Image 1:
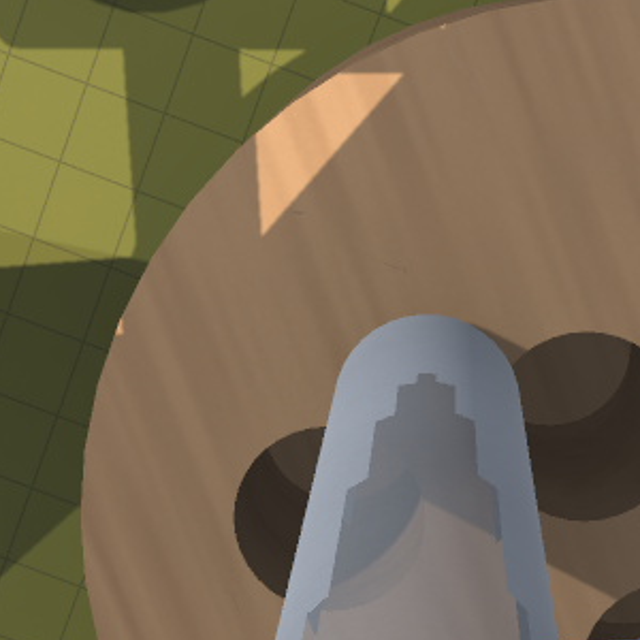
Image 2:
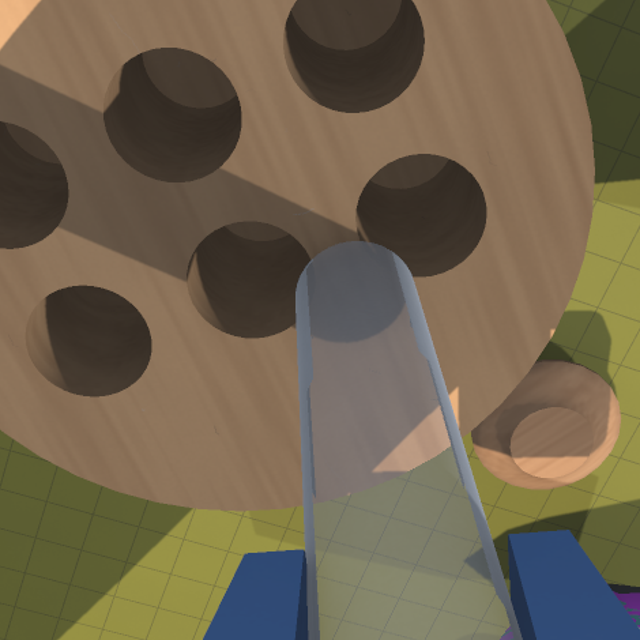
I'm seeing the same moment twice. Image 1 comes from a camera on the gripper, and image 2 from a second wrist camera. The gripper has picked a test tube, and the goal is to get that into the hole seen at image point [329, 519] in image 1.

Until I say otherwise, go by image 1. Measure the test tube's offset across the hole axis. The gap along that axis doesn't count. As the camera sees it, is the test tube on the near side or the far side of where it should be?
the near side
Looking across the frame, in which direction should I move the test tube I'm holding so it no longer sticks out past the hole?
To the left.
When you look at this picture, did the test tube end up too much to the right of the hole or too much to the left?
right
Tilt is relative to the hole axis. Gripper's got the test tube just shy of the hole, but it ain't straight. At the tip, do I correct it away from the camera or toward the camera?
Away
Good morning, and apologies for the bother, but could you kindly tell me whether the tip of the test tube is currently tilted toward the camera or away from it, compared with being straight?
Toward
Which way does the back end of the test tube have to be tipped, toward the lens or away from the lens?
Toward the lens
